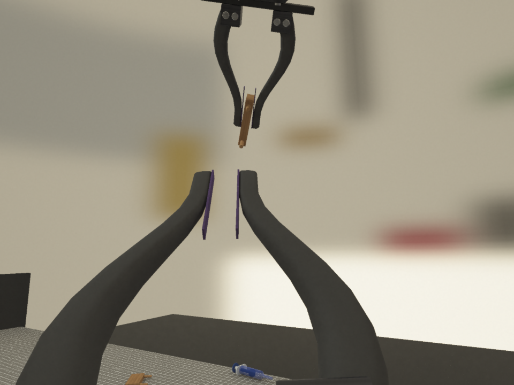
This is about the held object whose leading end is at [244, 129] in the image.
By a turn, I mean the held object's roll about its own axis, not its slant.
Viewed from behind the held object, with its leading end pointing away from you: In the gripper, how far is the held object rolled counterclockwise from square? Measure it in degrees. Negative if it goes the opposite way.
+5
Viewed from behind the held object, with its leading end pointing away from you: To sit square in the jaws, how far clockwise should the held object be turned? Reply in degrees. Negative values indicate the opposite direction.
+5
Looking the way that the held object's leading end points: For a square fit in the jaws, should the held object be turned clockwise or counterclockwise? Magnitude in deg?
5 degrees clockwise
